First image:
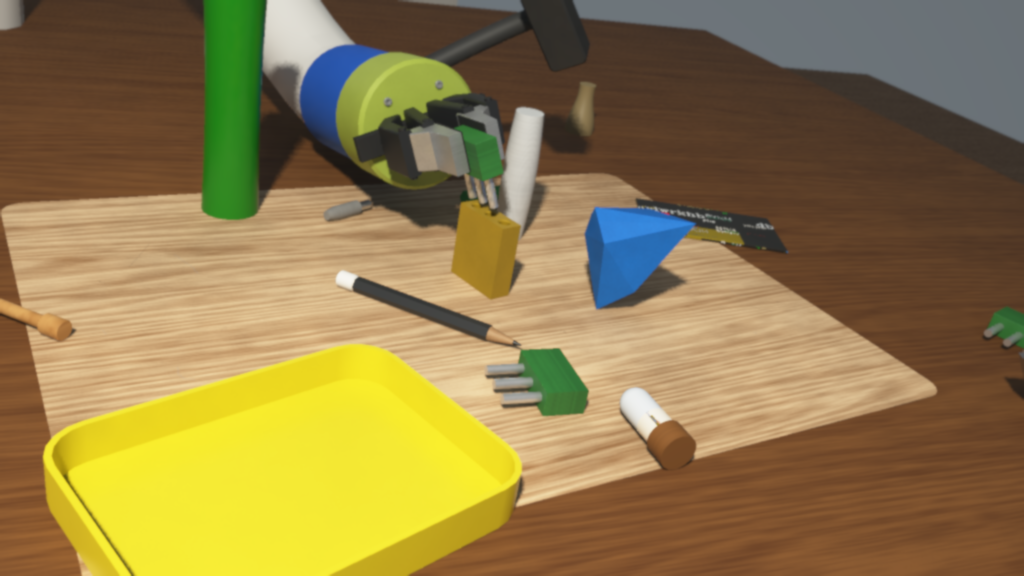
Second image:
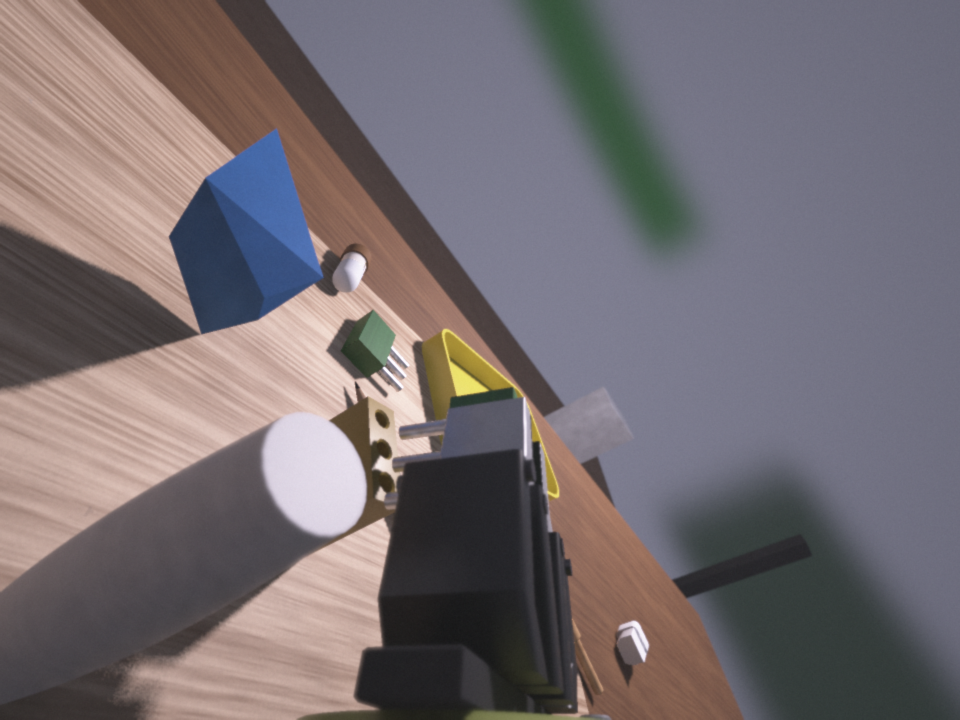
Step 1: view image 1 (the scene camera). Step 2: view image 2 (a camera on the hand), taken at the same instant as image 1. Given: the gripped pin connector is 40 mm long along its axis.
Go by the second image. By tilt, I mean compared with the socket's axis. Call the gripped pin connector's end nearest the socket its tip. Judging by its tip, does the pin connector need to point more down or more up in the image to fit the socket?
down
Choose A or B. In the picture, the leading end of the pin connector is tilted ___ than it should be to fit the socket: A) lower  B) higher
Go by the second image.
B
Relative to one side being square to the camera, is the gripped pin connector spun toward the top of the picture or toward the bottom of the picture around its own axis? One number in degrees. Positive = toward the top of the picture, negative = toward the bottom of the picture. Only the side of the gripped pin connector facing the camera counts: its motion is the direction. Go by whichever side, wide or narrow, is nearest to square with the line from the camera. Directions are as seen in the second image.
33.8
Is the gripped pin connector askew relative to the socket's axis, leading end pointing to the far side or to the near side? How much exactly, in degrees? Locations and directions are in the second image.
4.9° to the near side
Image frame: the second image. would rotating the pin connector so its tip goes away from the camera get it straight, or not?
yes
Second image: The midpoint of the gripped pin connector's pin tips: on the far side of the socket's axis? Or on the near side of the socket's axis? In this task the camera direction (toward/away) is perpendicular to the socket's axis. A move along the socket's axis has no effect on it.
Near side
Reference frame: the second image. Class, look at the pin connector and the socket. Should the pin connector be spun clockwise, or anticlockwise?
anticlockwise
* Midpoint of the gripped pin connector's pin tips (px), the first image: [483, 201]
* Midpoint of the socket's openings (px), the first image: [490, 213]
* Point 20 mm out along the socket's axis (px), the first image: [496, 180]
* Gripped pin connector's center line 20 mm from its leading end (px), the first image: [476, 168]
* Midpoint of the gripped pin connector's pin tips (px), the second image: [395, 464]
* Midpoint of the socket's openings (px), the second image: [384, 449]
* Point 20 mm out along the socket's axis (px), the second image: [433, 421]
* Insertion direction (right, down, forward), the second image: [-0.82, 0.49, 0.29]
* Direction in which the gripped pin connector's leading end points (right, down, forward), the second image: [-0.96, 0.17, 0.23]
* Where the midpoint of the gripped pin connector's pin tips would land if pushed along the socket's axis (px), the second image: [385, 470]
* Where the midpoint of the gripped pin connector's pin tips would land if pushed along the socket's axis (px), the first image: [482, 208]
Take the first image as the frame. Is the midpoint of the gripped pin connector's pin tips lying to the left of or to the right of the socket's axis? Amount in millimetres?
5 mm left
